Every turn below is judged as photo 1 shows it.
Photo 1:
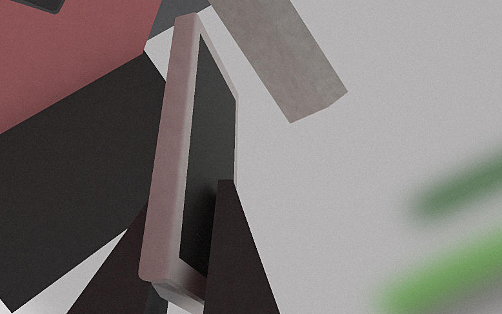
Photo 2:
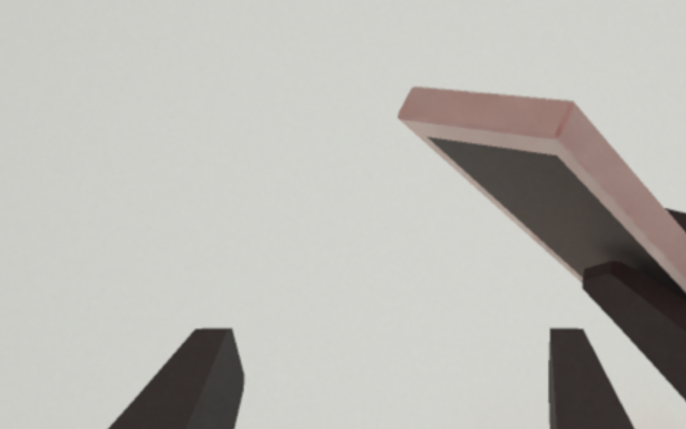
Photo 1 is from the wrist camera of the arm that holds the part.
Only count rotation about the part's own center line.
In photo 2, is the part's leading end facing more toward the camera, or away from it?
Toward
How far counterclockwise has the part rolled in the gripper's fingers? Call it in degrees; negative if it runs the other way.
18
